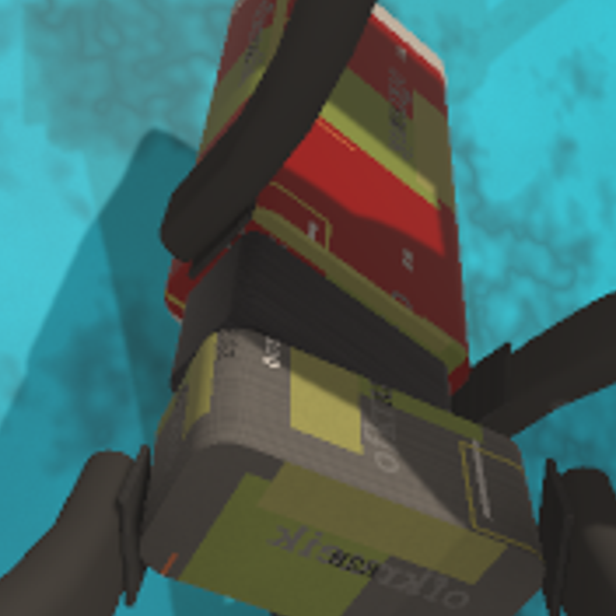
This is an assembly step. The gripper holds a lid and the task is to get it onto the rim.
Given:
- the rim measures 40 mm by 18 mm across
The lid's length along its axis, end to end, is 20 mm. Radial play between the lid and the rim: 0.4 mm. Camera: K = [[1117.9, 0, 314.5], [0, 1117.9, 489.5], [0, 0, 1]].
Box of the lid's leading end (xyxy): [145, 314, 536, 555]
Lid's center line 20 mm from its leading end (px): x=345, y=562
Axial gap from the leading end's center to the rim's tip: 14.2 mm
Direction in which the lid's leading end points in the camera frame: [-0.01, -0.69, 0.73]
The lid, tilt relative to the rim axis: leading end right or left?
Left
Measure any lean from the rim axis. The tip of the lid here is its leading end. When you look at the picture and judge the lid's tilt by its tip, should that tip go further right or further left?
The tip should go further right.
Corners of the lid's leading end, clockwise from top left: x=217, y=314, x=536, y=447, x=443, y=555, x=145, y=445
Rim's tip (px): x=314, y=421
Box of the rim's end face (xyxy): [161, 305, 461, 520]
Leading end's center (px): x=341, y=446
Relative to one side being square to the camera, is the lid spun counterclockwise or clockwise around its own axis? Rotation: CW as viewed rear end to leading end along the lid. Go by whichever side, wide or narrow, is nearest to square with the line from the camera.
Clockwise
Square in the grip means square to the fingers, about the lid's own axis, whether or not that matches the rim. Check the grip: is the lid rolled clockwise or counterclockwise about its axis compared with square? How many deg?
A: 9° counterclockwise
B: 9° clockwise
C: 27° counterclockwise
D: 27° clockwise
D
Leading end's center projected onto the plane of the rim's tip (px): x=344, y=376
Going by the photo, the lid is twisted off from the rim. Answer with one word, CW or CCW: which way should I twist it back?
CW
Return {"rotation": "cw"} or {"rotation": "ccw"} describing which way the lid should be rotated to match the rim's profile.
{"rotation": "cw"}
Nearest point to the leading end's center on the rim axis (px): x=310, y=492
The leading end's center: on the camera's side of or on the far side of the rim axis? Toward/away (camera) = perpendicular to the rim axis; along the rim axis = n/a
Camera's side
